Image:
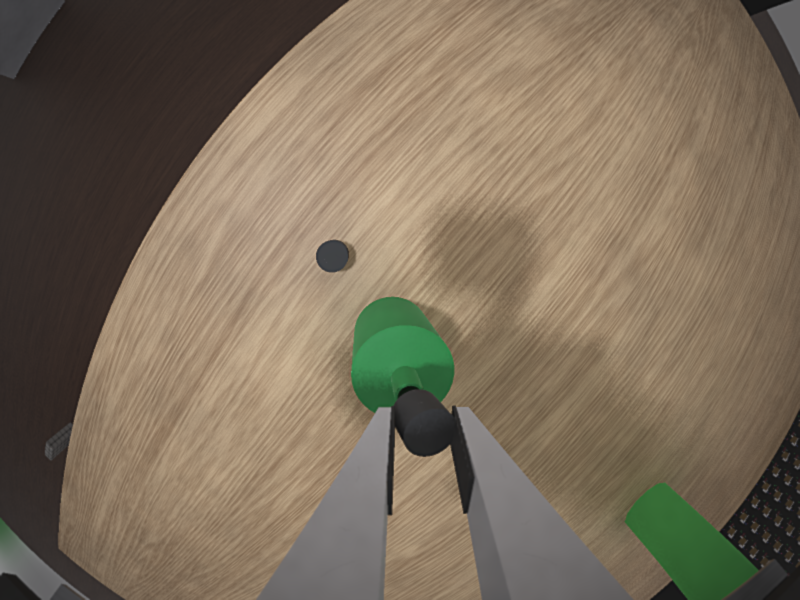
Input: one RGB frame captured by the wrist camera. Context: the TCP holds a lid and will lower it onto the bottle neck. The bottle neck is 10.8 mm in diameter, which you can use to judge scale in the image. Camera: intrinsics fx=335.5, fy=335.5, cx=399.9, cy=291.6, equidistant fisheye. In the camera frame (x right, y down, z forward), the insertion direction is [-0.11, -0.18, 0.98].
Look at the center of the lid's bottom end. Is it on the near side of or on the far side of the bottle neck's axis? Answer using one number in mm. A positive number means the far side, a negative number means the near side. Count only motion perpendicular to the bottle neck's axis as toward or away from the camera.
-0.8
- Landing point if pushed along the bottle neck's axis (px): [410, 394]
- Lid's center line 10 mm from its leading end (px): [425, 426]

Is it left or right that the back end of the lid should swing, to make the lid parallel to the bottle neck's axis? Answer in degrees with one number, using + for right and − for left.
-10

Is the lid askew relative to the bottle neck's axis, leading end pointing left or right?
Left
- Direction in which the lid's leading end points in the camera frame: [-0.27, -0.12, 0.96]
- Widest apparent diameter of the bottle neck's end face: 31 px
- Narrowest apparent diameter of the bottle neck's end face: 26 px
